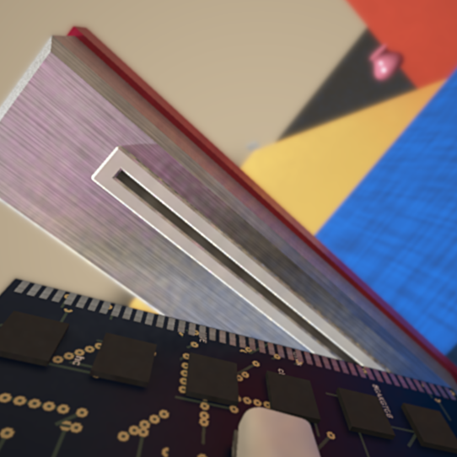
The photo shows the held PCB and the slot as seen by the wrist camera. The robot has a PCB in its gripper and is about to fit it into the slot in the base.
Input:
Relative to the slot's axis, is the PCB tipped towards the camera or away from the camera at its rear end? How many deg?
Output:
Towards, 1°
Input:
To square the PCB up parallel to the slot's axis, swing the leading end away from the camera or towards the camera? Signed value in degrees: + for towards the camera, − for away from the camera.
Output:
1
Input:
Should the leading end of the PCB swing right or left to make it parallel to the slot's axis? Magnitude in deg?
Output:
Right, 3°
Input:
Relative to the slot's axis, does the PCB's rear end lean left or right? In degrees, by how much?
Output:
Right, 3°
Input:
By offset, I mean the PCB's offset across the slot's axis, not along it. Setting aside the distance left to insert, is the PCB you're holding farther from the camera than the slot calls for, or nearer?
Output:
Nearer
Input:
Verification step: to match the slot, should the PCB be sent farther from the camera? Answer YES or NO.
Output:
YES
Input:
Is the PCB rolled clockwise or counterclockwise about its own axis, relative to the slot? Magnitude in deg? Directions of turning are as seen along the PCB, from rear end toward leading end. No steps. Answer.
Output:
Counterclockwise, 23°
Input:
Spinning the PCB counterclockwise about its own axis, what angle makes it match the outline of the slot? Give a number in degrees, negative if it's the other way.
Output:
-23
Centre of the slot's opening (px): (289,312)
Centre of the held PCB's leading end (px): (259,342)
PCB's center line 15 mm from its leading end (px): (267,400)
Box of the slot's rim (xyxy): [123, 177, 413, 412]
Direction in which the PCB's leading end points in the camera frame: [-0.10, -0.38, 0.92]
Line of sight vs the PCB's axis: 39°
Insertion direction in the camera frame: [-0.04, -0.40, 0.92]
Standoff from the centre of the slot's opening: 9.8 mm
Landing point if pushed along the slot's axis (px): (257,313)
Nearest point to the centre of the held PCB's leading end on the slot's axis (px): (294,341)
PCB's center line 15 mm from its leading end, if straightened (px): (263,402)
